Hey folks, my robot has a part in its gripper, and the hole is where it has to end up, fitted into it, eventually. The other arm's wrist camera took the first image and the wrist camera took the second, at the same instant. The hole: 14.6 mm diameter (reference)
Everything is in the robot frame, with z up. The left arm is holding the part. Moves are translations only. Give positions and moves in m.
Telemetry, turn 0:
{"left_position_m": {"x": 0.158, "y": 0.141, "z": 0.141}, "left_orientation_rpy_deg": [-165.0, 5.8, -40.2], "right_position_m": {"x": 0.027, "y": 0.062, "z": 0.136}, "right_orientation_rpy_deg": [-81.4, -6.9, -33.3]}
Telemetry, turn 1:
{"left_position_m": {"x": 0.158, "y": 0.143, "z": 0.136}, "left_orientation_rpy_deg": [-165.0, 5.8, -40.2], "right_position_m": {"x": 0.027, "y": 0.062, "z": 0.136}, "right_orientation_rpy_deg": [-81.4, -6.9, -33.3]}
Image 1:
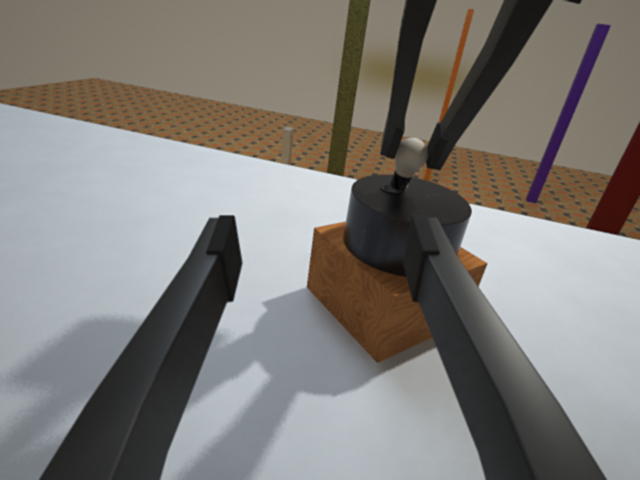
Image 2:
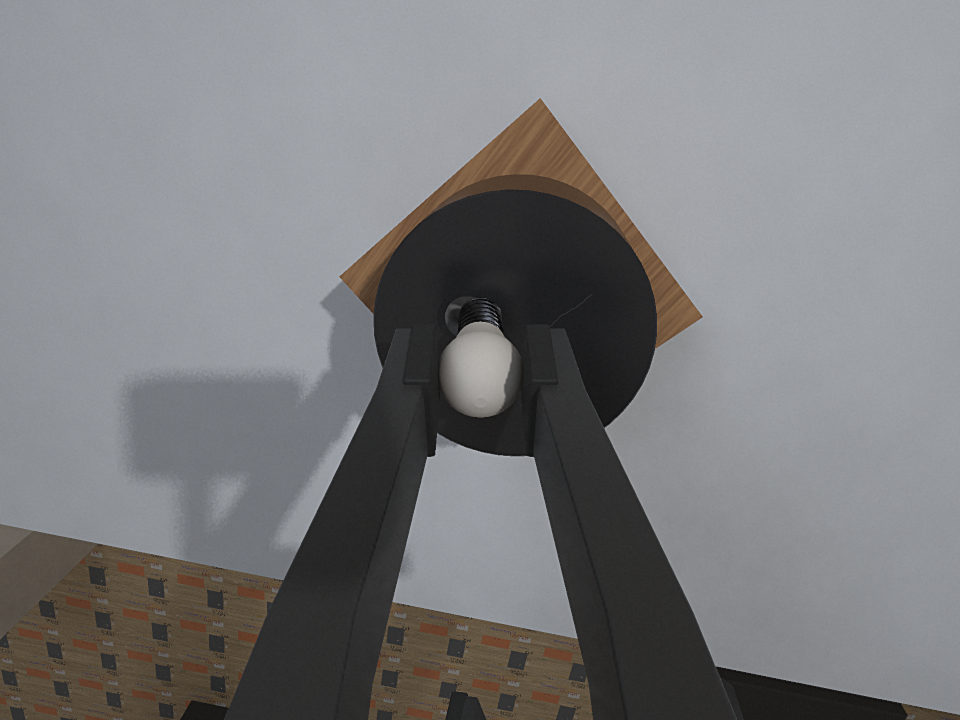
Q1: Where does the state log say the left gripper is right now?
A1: {"x": 0.158, "y": 0.143, "z": 0.136}
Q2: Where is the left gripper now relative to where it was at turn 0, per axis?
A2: {"x": 0.000, "y": 0.002, "z": -0.005}
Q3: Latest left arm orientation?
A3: [-165.0, 5.8, -40.2]
